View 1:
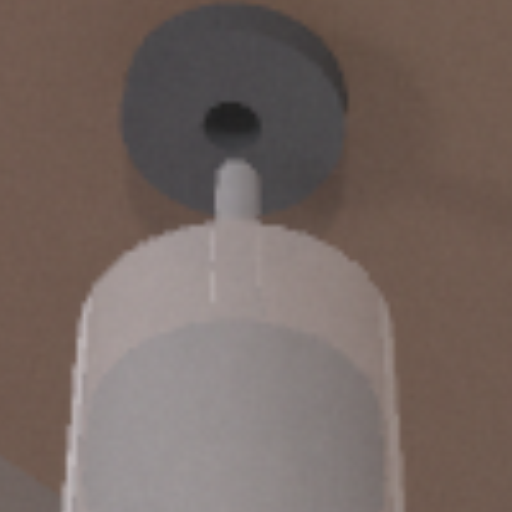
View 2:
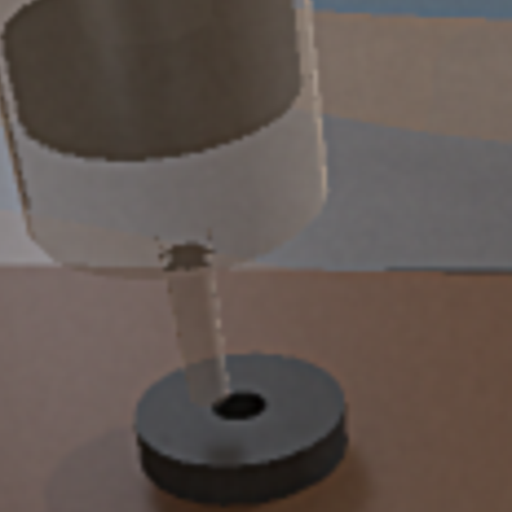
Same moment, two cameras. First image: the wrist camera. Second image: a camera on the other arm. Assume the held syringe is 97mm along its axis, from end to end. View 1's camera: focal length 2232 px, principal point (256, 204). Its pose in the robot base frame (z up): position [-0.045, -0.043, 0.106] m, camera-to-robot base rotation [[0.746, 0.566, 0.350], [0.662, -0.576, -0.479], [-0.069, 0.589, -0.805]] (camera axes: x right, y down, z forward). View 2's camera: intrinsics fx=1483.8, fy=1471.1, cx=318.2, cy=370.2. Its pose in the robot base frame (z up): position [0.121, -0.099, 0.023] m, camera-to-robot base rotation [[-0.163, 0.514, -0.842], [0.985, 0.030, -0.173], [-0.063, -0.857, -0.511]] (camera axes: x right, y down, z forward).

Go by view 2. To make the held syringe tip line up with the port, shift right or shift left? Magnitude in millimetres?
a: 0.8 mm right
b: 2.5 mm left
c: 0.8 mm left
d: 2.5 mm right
d
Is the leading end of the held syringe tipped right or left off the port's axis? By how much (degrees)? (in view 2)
right, 1.8°
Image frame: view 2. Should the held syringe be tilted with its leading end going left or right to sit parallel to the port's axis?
left
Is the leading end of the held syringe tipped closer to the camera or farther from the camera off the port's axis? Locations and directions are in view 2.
farther
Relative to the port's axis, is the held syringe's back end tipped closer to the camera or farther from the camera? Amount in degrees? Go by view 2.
closer, 5.3°
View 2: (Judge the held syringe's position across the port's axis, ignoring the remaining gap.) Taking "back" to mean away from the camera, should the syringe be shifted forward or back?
back
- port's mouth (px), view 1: (232, 126)
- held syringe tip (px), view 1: (237, 175)
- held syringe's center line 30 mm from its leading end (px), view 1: (234, 440)
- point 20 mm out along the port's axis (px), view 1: (211, 276)
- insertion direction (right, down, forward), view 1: [0.07, -0.59, 0.81]
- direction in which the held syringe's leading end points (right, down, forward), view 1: [0.00, -0.64, 0.76]
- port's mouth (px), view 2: (239, 406)
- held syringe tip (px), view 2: (209, 395)
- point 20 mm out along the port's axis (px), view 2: (217, 199)
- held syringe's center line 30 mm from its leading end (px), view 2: (157, 76)
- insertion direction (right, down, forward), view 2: [0.06, 0.86, 0.51]
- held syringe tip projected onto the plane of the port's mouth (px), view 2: (212, 420)
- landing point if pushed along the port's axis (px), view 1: (239, 157)
